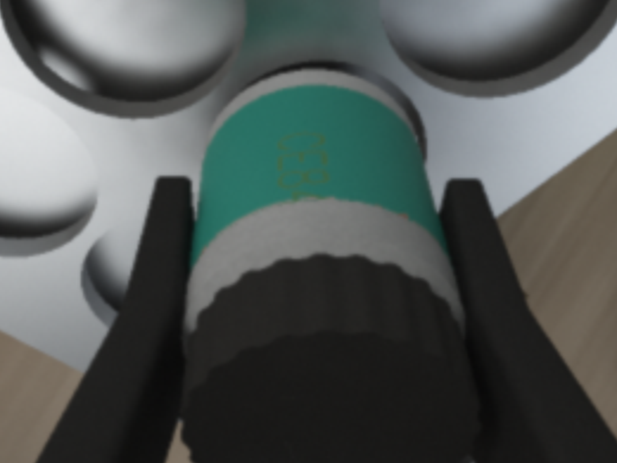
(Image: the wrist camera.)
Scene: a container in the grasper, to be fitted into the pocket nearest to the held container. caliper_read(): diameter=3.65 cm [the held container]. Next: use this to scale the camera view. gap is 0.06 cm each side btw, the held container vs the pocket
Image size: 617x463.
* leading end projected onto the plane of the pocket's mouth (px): (309, 156)
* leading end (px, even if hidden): (310, 160)
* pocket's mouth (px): (317, 159)
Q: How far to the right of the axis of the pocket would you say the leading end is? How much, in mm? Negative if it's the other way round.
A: -1.3
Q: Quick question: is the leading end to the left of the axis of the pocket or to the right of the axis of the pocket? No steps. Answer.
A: left
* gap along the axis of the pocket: 1.3 mm
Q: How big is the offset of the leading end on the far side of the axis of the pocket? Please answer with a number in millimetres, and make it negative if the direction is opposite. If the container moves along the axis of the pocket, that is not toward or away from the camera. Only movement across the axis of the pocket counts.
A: -0.7
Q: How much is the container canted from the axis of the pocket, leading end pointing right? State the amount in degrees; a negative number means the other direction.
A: 0
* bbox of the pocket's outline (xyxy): [209, 60, 427, 242]
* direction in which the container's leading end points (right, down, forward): [0.01, -0.63, 0.78]
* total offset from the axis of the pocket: 1.5 mm
